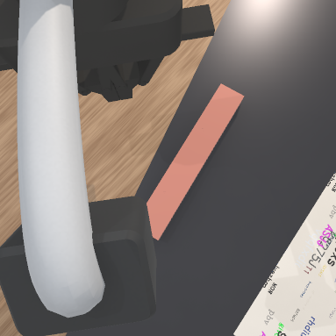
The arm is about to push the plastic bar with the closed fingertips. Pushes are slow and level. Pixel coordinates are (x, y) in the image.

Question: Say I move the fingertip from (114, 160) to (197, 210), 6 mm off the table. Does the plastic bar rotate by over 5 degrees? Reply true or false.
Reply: true
